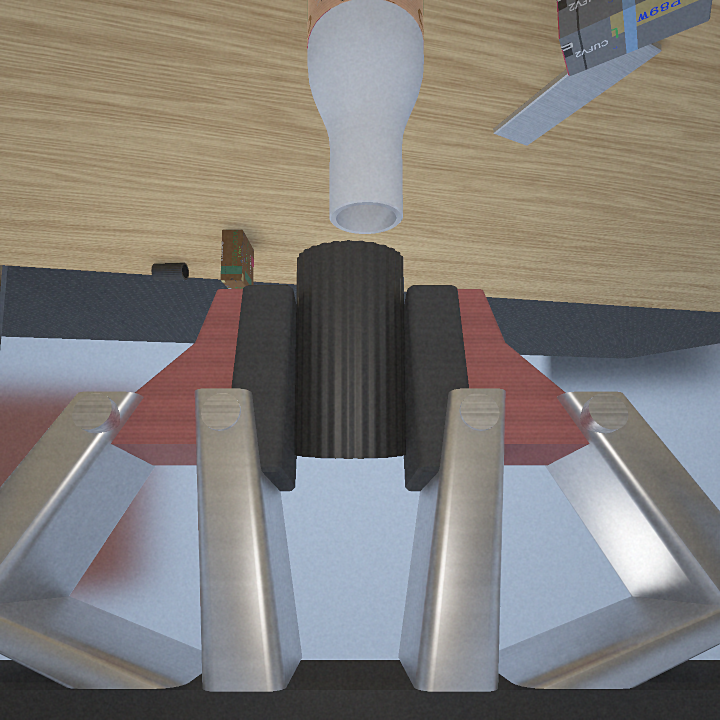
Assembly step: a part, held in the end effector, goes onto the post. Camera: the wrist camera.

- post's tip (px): (366, 219)
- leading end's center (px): (350, 261)
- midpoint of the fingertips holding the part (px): (350, 312)
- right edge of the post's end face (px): (402, 218)
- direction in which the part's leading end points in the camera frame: [0.00, -0.99, 0.11]
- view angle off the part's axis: 70 degrees
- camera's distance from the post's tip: 7.2 cm
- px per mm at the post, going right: 6.5
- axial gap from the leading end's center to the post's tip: 6.8 mm
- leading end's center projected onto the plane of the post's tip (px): (350, 219)
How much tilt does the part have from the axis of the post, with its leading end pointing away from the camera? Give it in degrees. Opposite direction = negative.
0
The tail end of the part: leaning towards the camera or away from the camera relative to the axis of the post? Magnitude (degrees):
0 degrees
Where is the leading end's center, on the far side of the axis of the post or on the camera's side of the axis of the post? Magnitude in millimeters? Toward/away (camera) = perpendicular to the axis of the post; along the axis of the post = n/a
0.1 mm to the camera's side
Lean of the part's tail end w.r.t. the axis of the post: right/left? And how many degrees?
0 degrees
